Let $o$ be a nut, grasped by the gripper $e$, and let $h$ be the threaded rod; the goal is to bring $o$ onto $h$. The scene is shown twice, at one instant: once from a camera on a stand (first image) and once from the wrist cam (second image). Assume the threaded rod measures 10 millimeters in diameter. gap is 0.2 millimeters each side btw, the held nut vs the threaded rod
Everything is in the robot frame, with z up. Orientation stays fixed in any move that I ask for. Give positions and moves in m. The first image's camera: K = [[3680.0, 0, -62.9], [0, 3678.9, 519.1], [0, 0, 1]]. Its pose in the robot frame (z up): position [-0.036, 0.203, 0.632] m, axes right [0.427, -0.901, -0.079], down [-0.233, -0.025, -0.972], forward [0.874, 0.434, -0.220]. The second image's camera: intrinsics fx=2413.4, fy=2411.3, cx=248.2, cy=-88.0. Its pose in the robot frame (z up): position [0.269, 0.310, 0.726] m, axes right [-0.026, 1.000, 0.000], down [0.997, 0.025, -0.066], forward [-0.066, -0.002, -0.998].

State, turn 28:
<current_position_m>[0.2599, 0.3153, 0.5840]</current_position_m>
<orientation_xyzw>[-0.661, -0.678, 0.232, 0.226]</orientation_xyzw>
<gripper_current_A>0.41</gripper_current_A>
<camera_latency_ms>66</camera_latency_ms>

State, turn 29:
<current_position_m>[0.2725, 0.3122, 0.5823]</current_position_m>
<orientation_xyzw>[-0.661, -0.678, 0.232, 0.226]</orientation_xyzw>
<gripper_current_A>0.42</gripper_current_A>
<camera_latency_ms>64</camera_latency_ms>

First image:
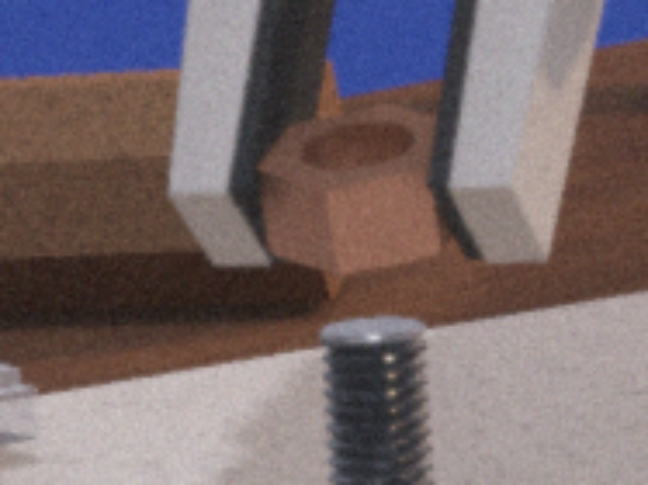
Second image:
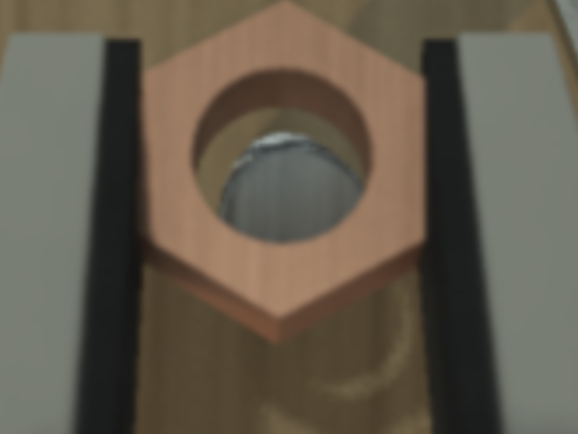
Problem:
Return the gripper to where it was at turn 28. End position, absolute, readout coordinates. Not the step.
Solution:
[0.2599, 0.3153, 0.5840]
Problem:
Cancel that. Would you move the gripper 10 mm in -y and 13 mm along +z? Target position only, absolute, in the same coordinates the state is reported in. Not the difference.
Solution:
[0.2725, 0.3022, 0.5953]
